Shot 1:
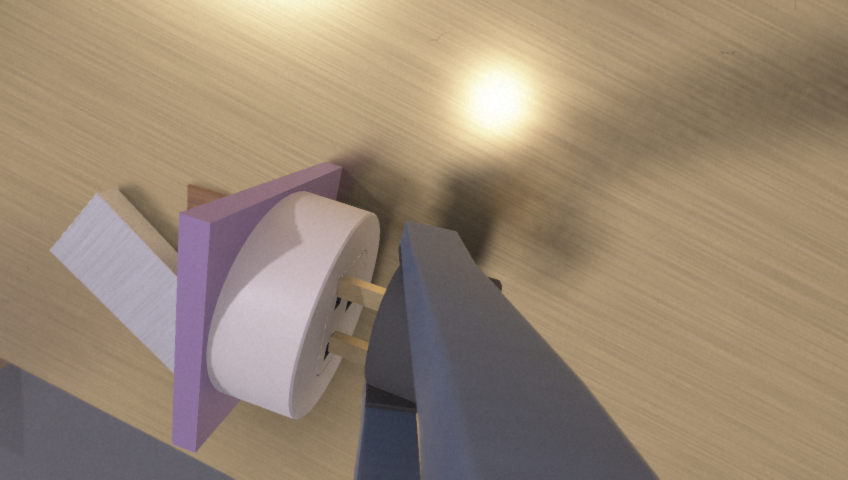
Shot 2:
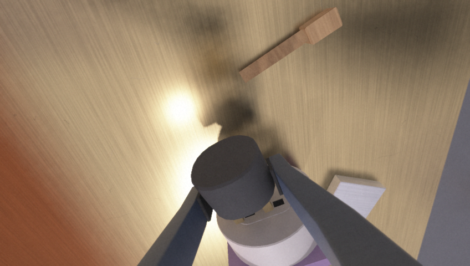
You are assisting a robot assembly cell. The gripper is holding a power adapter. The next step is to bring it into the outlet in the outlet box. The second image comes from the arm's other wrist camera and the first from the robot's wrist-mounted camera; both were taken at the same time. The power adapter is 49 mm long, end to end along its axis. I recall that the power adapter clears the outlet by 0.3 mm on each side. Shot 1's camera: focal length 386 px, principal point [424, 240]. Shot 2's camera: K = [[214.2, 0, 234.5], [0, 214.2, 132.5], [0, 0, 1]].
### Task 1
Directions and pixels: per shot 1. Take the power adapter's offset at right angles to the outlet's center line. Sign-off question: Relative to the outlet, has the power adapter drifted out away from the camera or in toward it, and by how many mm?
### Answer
In toward the camera, 7.7 mm
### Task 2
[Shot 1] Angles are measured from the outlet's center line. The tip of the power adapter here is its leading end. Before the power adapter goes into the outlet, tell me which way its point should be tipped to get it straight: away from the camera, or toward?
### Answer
Toward
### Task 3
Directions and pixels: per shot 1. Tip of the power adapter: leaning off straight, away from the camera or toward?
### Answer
Away
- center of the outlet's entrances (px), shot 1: [343, 310]
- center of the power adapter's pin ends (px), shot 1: [348, 300]
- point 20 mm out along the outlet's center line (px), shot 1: [394, 328]
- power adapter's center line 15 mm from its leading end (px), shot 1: [387, 314]
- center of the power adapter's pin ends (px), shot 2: [252, 204]
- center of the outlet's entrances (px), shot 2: [261, 198]
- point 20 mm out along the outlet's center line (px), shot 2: [252, 179]
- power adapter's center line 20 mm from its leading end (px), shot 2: [241, 187]
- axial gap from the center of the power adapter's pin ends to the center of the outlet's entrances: 1.9 mm
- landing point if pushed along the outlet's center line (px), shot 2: [252, 206]
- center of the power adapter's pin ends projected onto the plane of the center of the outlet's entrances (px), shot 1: [343, 299]
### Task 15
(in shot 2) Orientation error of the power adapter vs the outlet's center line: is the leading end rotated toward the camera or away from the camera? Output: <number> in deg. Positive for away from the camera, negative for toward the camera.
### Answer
5
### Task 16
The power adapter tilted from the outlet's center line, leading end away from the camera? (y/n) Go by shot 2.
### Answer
yes
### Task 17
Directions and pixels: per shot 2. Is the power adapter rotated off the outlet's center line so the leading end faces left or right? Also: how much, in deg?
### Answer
4° right
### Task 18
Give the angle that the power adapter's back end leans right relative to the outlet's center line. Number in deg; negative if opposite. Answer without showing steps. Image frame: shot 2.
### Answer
-4
